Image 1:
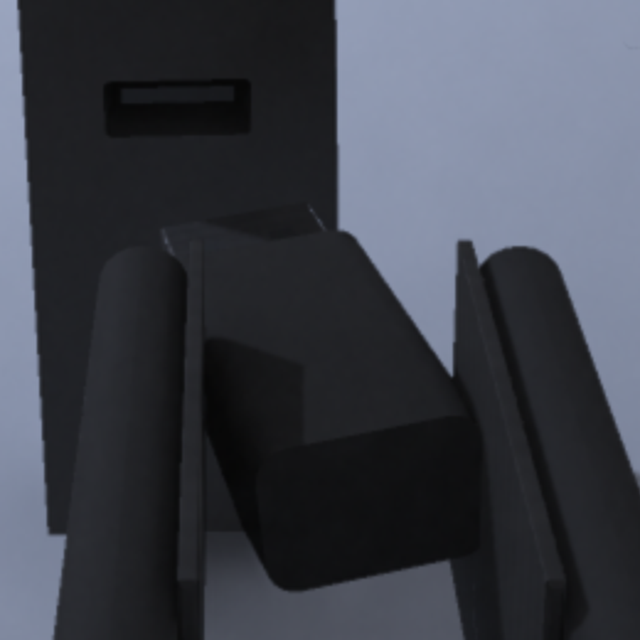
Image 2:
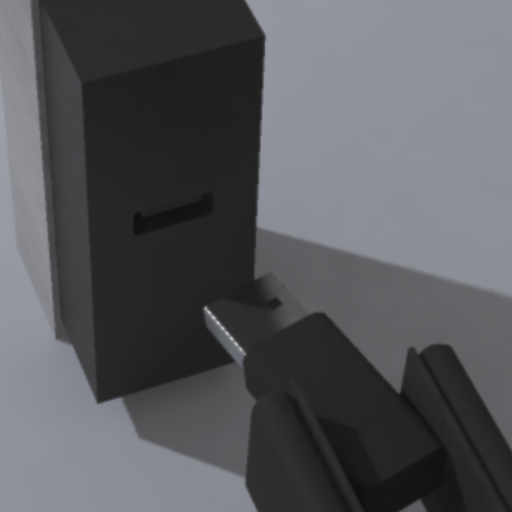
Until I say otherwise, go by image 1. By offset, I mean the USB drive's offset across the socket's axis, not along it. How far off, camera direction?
5.0 mm too far from the camera.
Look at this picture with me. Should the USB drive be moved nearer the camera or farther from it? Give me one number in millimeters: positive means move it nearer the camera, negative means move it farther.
+5.0 mm
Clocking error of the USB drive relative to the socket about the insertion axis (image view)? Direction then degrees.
CCW 4.7 deg
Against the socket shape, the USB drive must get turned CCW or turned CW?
CW
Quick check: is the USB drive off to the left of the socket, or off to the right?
It's off to the right.
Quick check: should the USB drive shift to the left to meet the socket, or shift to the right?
It should shift to the left.
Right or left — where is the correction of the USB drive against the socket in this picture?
Left
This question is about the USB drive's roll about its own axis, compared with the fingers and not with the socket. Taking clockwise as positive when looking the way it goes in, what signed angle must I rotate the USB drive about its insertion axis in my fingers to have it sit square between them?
6.6°
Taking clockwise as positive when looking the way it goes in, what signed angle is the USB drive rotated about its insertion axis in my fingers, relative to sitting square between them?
-6.6°
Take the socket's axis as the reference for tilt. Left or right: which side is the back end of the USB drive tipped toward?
Right
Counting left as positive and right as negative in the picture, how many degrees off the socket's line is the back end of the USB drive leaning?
-10.5°
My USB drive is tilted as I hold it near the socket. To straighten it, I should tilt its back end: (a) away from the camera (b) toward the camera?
a
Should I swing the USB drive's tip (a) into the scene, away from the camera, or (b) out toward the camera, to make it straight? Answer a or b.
b
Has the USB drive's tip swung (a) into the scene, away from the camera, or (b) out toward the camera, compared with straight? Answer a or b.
a
